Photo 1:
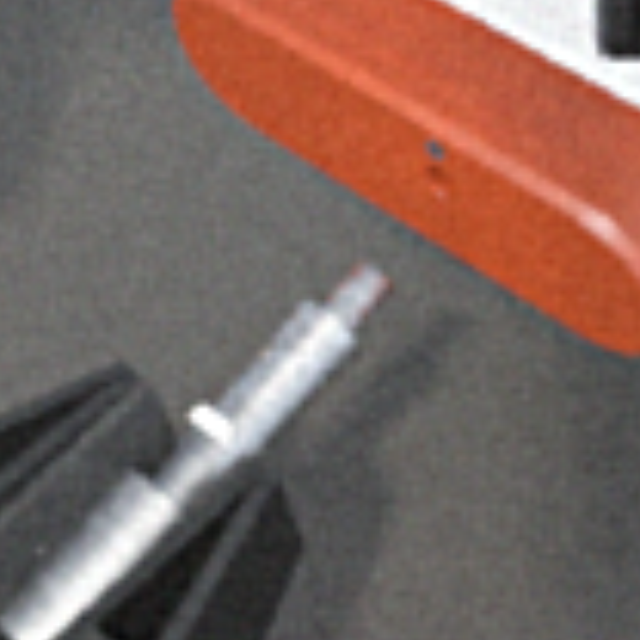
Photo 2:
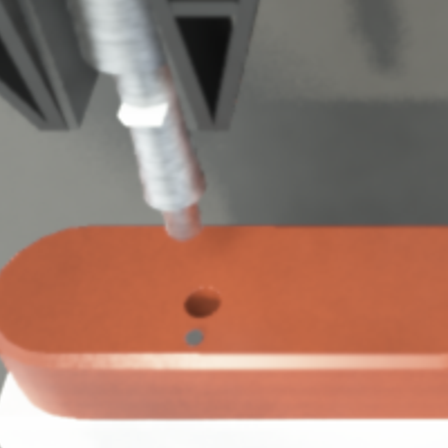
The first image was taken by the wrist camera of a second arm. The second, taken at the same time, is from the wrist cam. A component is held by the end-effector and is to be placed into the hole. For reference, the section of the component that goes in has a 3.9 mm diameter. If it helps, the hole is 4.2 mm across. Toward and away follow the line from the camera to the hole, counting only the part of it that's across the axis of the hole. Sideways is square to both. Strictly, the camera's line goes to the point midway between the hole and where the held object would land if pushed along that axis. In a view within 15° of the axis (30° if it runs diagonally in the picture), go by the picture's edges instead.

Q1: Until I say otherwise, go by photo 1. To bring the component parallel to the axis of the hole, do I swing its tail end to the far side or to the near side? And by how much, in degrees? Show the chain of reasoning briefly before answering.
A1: If it were straight, the component would be seen about 69° from end-on
It's seen about 75° from end-on
Its tail end leans 75 - 69 = 6° to the far side, so its tip points to the near side
So: near side, 6°
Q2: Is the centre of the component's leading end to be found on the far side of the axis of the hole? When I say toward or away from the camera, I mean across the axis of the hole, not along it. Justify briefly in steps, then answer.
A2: Photo 1: tip at (377, 276), hole at (442, 182)
Photo 2: tip at (185, 228), hole at (202, 302)
Let g be the gap along the axis, d the offset away from photo 1's camera, and s the offset downward in photo 1
s ≈ 2.0 mm
In photo 1 it looks 10.1 mm out along the axis: 0.91 g + 0.42 d = 10.1
In photo 2 it looks 0.8 mm across the axis (right is positive): 0.83 d - 0.56 s = 0.8
Solving: g = 10.0 mm, d = 2.3 mm
So: yes
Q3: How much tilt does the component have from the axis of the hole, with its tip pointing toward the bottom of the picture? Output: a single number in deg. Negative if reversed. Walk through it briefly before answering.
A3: Tip at (377, 276)
30 mm back along its center line: (135, 543)
If it were straight, that would be at (123, 524)
The difference has a component of 22.8 px toward the bottom of the picture
At about 12.26 px/mm, that's 22.8 / 12.26 = 1.9 mm
Its tail end leans asin(1.9 / 30) = 4° that way, so its tip points toward the top of the picture
So: -4
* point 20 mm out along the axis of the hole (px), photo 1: (289, 330)
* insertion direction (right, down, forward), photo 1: [0.60, -0.59, 0.55]
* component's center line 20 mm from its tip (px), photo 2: (149, 90)
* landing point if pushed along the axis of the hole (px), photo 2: (203, 281)
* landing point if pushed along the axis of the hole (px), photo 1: (450, 205)
